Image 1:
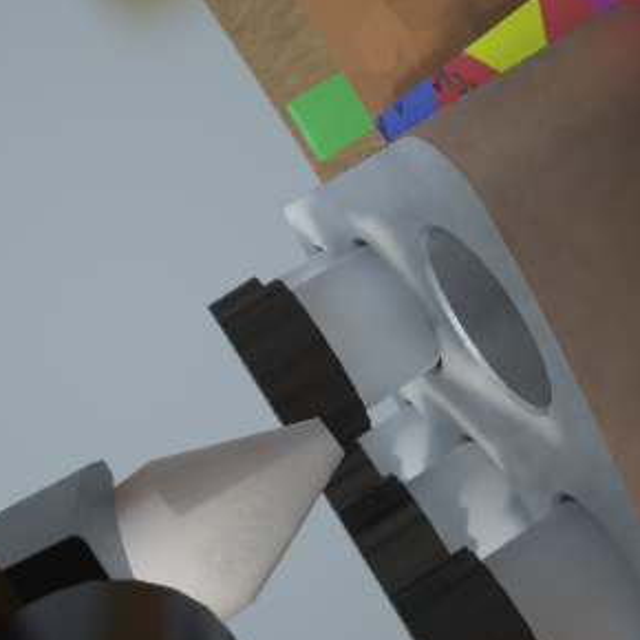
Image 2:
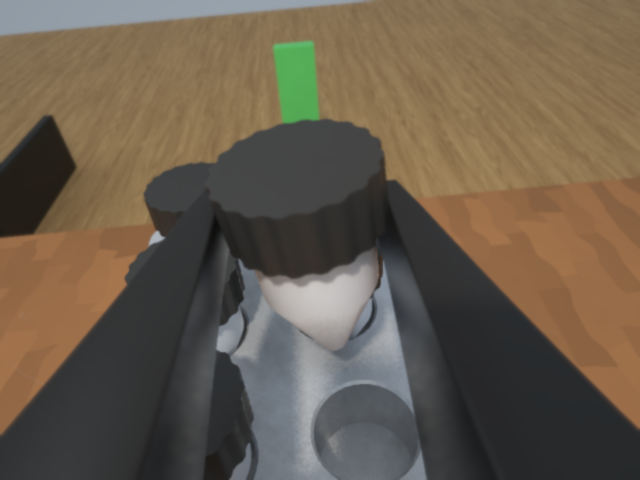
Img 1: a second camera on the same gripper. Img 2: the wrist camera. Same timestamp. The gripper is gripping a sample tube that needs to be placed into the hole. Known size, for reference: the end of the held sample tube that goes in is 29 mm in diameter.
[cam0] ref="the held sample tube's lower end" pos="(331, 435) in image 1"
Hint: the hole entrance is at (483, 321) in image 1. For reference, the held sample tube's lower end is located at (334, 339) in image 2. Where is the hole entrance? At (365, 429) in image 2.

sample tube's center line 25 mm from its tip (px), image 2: (320, 278)
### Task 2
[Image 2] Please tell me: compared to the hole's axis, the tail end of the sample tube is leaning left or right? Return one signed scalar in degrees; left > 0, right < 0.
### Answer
6
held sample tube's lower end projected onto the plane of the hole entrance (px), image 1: (468, 344)
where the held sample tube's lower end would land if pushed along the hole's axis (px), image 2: (338, 392)
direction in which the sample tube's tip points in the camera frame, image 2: [0.17, 0.75, 0.63]
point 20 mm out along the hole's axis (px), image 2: (365, 392)
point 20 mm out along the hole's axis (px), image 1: (371, 396)
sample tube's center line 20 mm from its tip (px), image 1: (232, 509)
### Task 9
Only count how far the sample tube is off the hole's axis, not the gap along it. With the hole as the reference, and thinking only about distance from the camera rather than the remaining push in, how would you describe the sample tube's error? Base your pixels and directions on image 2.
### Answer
Further from the camera than the target
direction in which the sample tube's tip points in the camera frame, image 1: [0.78, -0.61, -0.12]
